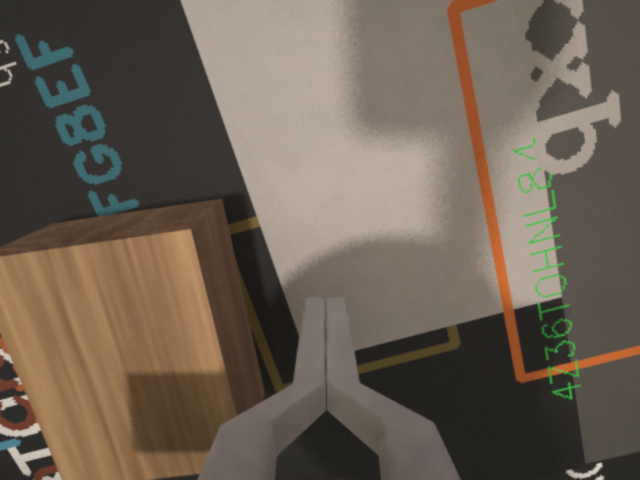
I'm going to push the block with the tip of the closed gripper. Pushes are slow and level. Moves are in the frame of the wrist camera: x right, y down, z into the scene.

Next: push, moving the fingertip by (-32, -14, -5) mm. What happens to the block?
It slides, and turns counterclockwise by about 20° (seen from above).

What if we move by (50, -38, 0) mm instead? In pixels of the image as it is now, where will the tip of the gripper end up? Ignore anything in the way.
(516, 167)
